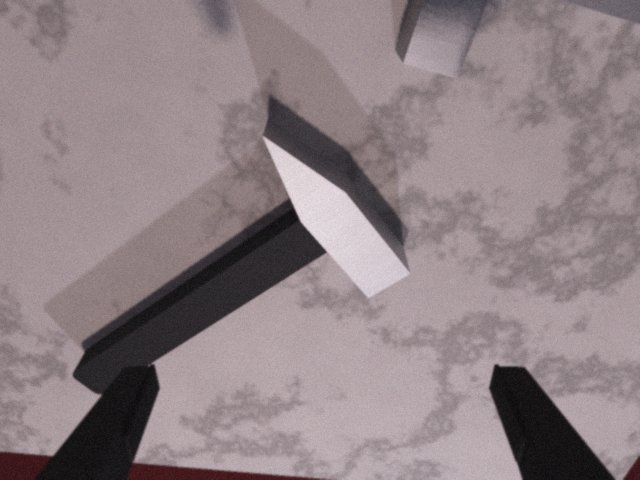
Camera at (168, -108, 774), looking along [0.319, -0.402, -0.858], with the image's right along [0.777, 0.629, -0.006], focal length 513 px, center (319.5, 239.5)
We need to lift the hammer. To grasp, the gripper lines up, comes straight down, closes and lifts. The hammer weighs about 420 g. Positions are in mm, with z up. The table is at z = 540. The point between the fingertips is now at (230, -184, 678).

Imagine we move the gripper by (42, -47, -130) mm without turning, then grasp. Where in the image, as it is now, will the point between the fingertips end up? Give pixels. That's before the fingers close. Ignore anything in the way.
(327, 281)

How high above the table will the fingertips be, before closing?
8 mm

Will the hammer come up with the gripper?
No
